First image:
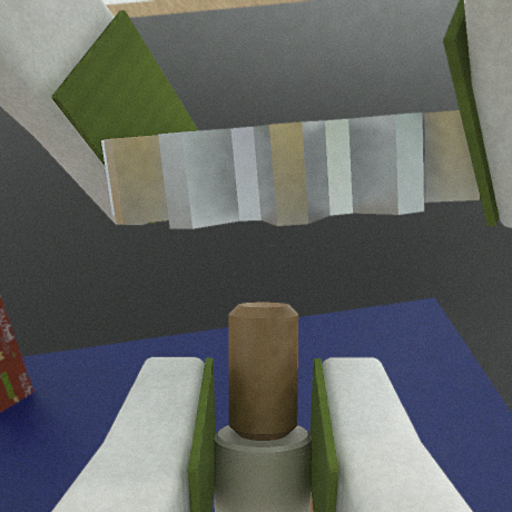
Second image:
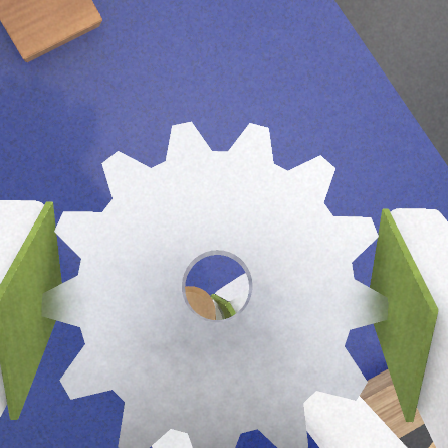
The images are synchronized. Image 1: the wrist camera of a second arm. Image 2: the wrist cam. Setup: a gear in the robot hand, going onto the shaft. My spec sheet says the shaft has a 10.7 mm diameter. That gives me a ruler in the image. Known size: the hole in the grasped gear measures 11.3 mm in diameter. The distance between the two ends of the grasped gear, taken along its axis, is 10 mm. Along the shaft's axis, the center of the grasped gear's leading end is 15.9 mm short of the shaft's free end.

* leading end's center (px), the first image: (302, 198)
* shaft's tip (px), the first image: (263, 304)
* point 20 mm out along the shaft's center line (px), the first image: (264, 170)
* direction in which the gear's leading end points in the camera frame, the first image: [0.08, 0.96, 0.28]
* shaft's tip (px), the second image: (188, 311)
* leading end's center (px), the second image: (217, 287)
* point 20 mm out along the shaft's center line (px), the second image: (183, 291)
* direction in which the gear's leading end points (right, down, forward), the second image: [-0.05, 0.23, 0.97]
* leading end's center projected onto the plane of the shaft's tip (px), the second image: (217, 303)
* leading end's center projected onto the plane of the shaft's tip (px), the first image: (301, 306)

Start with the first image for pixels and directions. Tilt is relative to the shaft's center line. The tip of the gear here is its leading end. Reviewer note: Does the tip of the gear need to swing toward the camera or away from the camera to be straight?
The tip needs to swing 9° toward the camera.

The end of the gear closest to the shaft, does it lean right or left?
It leans right.

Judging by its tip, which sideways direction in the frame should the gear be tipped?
Left

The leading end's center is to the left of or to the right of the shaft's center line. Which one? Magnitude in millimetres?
right, 6 mm

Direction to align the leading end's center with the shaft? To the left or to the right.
left

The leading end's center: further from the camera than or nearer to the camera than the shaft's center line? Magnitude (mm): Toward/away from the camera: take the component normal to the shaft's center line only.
nearer, 2 mm

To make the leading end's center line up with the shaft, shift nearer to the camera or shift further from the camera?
further

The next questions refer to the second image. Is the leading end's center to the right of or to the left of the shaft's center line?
right

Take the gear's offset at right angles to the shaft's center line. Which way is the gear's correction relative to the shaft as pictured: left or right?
Left
